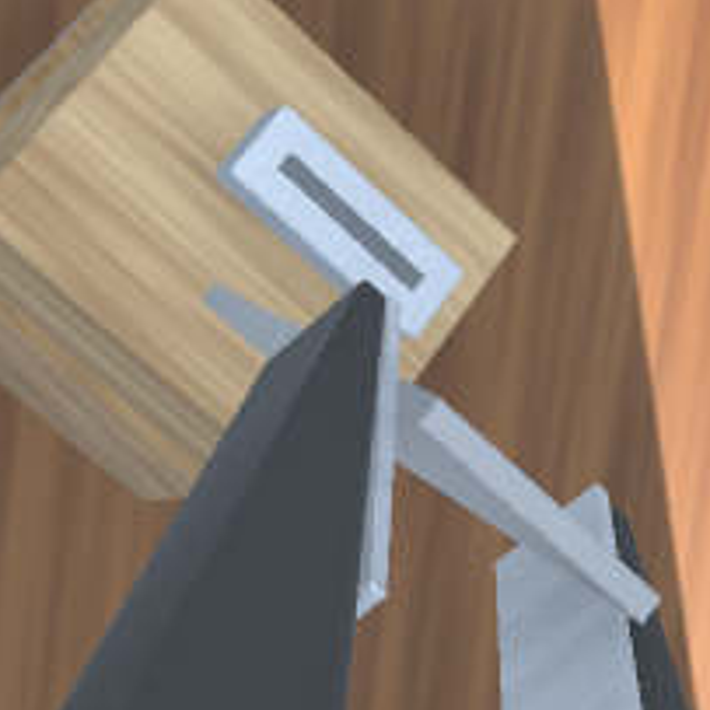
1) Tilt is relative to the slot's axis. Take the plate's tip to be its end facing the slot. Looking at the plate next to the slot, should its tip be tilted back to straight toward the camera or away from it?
Its tip should be tilted back toward the camera.
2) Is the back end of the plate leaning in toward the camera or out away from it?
toward
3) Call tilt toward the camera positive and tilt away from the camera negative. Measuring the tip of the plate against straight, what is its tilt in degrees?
-6°
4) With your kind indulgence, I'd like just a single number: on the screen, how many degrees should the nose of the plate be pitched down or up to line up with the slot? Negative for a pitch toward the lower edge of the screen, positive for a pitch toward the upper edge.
-7°
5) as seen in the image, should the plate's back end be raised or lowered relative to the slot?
it should be raised.
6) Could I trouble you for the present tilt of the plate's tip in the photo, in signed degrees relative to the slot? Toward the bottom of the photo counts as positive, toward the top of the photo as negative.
-7°
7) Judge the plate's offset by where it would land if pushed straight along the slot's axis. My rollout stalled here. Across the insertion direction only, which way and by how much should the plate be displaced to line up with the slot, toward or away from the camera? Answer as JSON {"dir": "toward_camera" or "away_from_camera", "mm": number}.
{"dir": "away_from_camera", "mm": 12.3}
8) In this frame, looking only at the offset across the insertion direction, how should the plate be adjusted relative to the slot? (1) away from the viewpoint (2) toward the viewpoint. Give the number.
1
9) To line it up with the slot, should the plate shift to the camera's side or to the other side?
the other side
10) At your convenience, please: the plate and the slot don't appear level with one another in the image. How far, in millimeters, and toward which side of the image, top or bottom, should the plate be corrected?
Toward the top, 14.4 mm
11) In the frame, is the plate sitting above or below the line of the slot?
Below
